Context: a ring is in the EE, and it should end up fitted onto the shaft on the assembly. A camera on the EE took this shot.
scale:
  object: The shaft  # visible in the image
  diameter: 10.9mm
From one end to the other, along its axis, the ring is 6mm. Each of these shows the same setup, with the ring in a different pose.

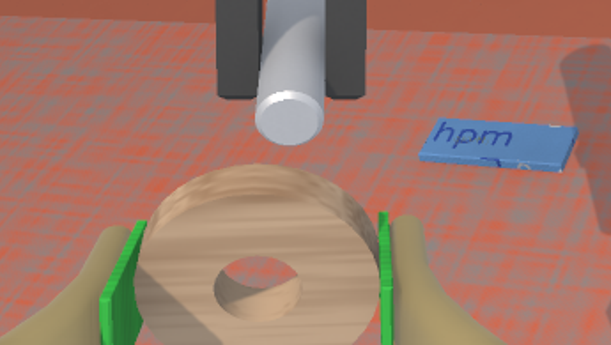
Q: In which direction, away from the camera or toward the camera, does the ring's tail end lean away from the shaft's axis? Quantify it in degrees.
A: 0°

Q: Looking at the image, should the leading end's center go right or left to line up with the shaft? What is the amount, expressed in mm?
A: 2.6 mm right

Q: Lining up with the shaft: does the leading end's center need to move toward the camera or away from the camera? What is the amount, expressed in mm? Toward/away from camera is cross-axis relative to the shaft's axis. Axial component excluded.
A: 1.1 mm toward

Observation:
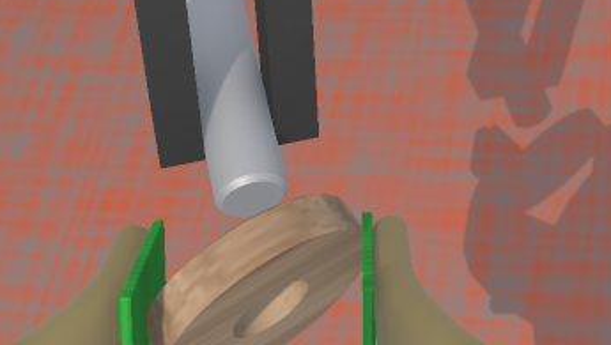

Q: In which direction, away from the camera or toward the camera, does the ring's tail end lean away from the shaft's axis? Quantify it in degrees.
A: 7° away

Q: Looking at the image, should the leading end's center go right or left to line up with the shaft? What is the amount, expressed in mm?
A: 3.0 mm right

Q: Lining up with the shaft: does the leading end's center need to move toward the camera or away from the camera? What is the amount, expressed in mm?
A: 3.2 mm away
